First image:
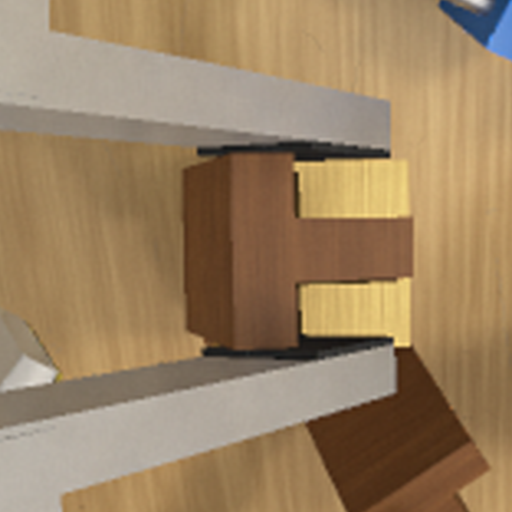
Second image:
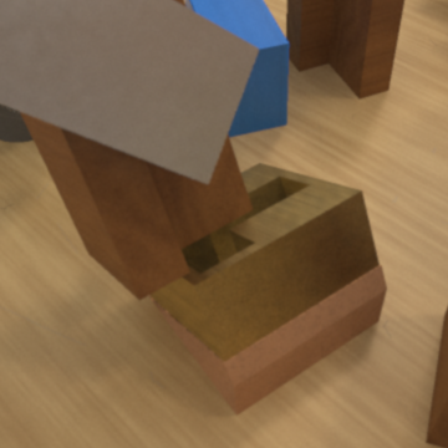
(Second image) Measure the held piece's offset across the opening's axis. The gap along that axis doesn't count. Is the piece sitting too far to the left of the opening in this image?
Yes

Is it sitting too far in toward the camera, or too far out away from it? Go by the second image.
Too far in toward the camera
